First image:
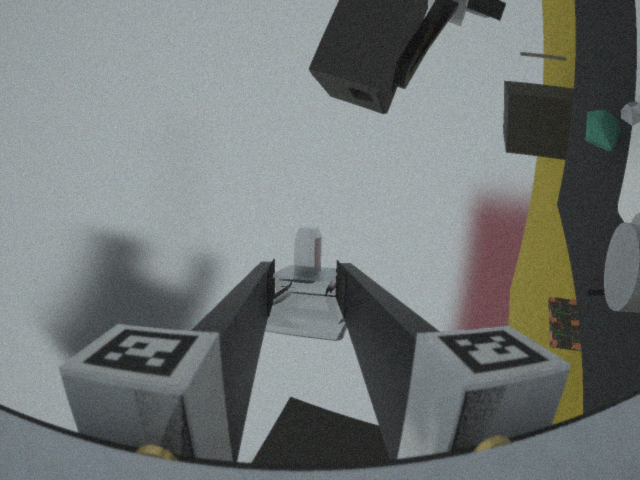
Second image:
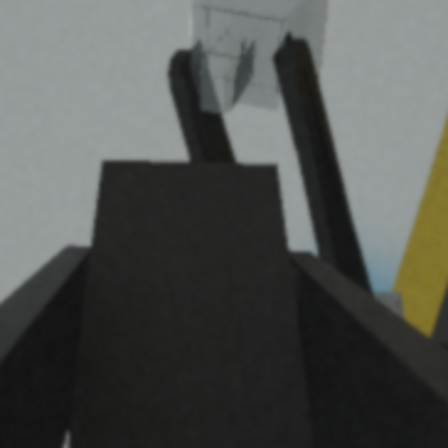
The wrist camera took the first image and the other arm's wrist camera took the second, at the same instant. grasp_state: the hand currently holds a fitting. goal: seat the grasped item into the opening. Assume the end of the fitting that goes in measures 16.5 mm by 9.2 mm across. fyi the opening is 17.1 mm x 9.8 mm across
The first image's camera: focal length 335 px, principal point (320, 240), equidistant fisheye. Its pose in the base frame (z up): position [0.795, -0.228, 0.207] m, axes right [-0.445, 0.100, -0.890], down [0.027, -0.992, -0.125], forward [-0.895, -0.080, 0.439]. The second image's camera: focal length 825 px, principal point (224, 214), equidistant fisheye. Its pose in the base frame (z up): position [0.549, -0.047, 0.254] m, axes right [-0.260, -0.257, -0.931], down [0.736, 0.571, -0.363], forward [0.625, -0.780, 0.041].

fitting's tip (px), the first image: (308, 227)
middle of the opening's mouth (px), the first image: (361, 96)
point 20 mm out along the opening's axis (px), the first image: (345, 136)
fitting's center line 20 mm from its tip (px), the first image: (307, 271)
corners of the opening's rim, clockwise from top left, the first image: (348, 86), (369, 93), (374, 104), (354, 98)
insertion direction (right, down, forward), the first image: [0.36, -0.91, -0.21]
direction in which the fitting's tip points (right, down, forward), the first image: [0.03, -0.99, -0.11]
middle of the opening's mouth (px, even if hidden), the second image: (218, 250)
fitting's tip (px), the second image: (212, 93)
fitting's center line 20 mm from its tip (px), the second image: (235, 59)
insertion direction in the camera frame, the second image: [0.03, 0.65, -0.76]
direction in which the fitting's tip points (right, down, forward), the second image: [-0.32, 0.59, -0.74]
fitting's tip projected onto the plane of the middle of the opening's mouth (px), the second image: (218, 259)
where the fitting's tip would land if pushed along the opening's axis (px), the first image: (361, 94)

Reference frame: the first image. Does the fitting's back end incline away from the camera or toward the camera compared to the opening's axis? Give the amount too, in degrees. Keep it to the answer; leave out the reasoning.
6° toward

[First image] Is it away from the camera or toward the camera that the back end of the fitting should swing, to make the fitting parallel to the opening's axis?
away

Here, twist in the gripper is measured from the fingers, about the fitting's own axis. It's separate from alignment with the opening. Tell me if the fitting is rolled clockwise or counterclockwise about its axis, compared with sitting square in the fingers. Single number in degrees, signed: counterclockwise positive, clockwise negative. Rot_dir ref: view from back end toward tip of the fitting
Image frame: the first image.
17

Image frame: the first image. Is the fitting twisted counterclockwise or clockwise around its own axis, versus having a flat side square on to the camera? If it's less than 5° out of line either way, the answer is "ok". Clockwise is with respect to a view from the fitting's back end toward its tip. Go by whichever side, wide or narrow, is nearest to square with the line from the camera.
counterclockwise

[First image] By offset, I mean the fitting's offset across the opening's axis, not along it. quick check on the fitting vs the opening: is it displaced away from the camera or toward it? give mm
toward the camera, 2.5 mm

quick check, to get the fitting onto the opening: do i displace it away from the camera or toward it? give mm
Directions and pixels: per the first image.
away from the camera, 2.5 mm

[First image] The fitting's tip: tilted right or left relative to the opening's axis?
left

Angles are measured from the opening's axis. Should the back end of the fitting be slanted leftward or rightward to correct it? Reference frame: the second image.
It should be slanted leftward.

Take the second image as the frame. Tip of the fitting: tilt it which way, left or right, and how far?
21° to the right

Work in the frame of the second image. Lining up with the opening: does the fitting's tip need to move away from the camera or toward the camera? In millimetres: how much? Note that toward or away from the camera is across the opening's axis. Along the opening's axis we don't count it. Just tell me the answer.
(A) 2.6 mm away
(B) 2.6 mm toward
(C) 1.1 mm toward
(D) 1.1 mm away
B

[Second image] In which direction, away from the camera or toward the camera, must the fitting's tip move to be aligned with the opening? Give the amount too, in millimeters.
2.6 mm toward
